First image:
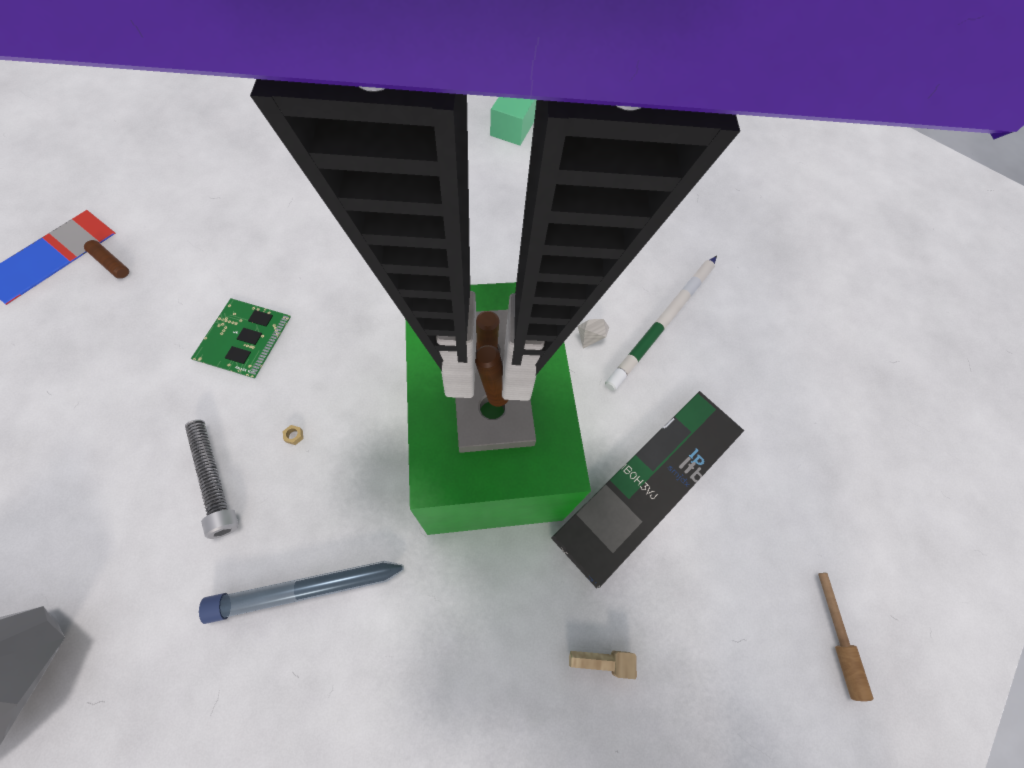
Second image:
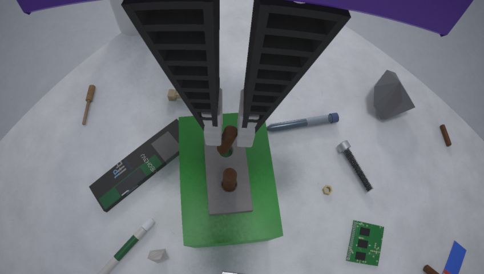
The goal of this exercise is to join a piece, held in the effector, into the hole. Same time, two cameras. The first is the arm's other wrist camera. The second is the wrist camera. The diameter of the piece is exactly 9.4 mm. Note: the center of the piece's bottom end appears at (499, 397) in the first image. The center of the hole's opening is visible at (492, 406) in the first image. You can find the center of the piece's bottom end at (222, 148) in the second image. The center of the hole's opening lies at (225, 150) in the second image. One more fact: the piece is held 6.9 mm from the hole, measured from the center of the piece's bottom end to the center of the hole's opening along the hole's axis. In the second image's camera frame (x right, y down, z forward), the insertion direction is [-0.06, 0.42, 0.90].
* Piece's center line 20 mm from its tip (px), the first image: (492, 374)
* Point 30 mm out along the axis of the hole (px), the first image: (494, 376)
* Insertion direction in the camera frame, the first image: [-0.06, 0.42, 0.90]
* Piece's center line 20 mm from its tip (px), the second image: (227, 139)
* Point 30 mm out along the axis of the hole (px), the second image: (226, 134)
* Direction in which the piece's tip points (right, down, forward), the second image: [-0.23, 0.37, 0.90]
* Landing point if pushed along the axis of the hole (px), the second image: (222, 152)
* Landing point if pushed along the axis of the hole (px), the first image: (498, 403)
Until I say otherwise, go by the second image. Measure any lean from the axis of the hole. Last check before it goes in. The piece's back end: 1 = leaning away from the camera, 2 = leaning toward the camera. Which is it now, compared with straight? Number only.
2
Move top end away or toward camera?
away
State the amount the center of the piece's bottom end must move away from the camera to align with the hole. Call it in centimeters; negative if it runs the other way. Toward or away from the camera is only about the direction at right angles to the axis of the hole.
0.1
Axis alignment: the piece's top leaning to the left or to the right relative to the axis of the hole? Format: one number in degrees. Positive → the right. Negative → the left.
10
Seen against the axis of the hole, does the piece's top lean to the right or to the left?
Right
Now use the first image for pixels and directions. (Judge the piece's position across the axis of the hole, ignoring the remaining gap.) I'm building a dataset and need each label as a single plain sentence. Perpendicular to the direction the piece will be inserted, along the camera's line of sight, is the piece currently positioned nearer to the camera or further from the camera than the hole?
It is positioned further from the camera.
